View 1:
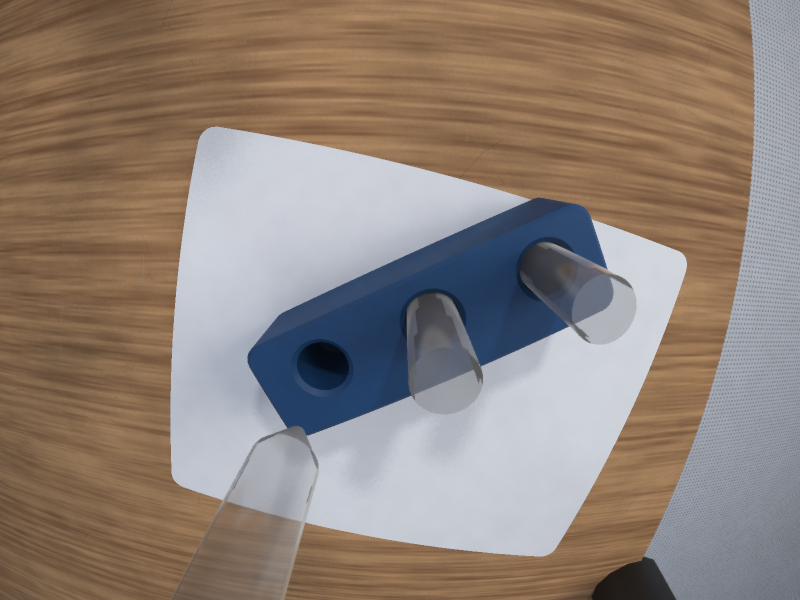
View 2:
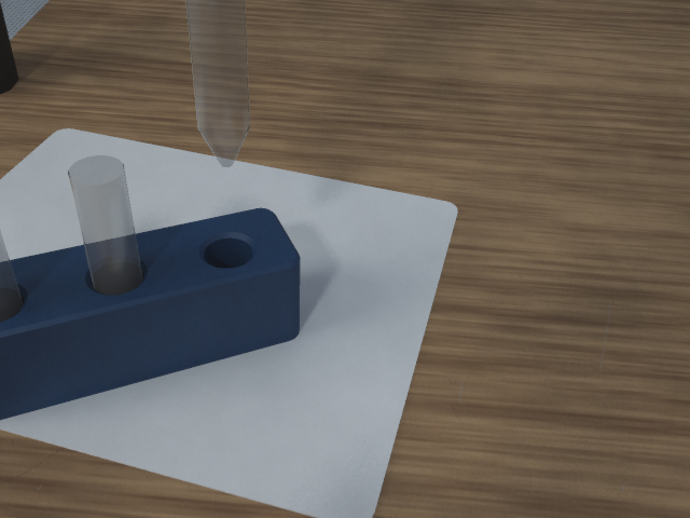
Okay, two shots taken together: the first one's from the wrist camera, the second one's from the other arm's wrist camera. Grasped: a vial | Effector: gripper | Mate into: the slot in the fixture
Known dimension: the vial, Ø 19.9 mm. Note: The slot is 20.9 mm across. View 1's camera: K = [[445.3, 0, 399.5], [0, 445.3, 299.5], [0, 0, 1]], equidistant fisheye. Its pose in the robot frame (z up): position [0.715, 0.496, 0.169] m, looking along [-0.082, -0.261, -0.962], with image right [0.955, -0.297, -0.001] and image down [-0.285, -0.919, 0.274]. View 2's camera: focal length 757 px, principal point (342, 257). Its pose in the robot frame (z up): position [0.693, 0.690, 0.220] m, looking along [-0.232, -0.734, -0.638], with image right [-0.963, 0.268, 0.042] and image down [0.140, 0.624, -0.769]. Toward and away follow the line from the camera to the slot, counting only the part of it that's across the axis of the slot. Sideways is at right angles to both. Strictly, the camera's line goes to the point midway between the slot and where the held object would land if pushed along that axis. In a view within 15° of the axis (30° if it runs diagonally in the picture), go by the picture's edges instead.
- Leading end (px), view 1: (297, 432)
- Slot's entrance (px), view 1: (321, 368)
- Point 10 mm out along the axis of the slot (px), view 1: (317, 380)
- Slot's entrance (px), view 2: (228, 249)
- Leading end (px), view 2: (226, 163)
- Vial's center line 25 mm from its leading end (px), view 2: (223, 108)
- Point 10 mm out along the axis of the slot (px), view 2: (226, 231)
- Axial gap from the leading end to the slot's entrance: 41.7 mm
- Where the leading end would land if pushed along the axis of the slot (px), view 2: (232, 245)
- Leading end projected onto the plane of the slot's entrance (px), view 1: (319, 375)
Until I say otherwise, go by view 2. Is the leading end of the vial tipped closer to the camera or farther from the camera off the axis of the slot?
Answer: Farther
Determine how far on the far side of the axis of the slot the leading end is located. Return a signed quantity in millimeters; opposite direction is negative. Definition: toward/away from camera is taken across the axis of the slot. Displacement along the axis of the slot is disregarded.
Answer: 2.6
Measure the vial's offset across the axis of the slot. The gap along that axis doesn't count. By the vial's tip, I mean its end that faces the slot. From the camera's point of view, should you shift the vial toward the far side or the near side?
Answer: The near side
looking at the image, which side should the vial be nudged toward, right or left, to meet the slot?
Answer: left
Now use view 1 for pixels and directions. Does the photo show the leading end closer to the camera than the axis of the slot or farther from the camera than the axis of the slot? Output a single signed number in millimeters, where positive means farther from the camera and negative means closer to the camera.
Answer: 3.2
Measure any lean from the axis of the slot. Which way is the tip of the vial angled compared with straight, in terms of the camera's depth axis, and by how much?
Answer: Away from the camera, 2.1°
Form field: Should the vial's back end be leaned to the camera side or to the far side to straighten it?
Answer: The back end should be leaned 2.1° to the far side.
